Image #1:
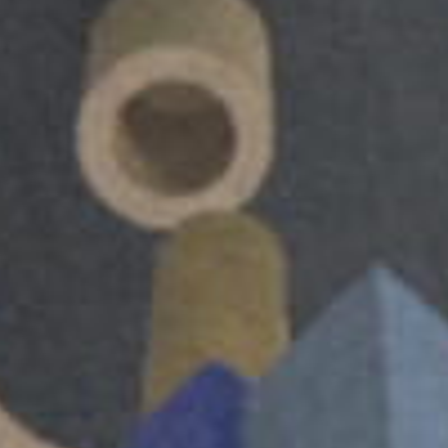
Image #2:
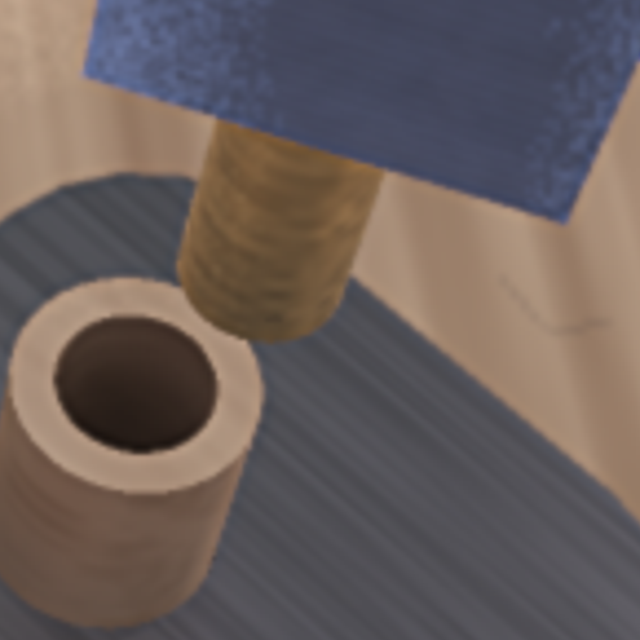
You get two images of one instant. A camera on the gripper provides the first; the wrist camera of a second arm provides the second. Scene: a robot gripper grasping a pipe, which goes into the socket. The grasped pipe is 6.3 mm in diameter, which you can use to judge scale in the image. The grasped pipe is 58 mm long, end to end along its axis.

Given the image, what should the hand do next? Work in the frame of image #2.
Shift the pipe 3.4 mm left. Then push it straight in.

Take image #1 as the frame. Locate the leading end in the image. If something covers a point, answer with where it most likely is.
(220,269)

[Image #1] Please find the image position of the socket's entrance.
(174,138)

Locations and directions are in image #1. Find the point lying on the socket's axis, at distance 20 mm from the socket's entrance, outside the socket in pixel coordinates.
(165,320)

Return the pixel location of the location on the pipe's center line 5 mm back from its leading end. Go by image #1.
(218,320)

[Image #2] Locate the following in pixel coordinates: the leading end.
(261,271)

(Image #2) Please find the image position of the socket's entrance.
(136,383)

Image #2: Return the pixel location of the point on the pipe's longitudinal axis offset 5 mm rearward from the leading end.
(284,196)

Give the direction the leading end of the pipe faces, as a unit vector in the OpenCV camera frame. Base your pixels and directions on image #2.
[-0.02, 0.46, 0.89]

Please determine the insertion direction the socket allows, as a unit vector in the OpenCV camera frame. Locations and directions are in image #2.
[-0.03, 0.49, 0.87]

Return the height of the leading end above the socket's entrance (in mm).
10.0

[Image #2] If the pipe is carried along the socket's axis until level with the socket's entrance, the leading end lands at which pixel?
(217,412)

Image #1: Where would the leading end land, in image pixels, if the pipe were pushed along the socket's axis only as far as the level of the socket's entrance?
(220,182)

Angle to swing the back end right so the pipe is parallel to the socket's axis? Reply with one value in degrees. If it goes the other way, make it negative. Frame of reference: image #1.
+1
